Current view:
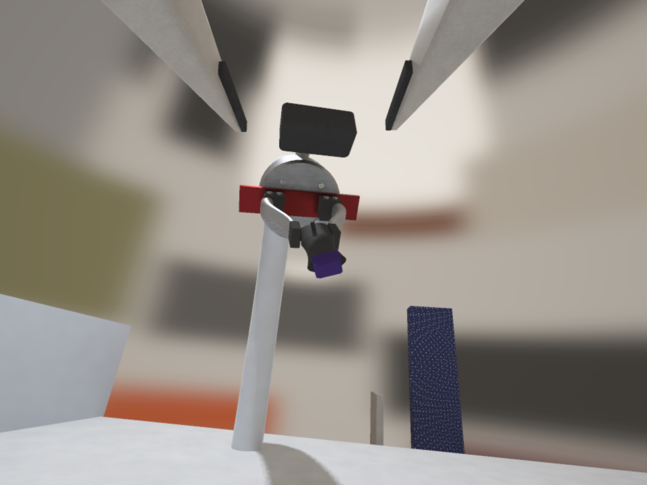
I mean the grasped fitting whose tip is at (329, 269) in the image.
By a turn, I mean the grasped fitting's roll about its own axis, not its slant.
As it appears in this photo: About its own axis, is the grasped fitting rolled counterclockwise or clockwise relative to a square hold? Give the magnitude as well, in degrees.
17° counterclockwise

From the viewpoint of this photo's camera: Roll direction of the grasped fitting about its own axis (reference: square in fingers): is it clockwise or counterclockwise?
Counterclockwise

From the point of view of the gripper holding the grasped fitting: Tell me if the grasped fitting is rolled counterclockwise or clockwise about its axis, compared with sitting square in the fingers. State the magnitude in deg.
17° clockwise

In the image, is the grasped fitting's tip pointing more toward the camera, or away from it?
Toward
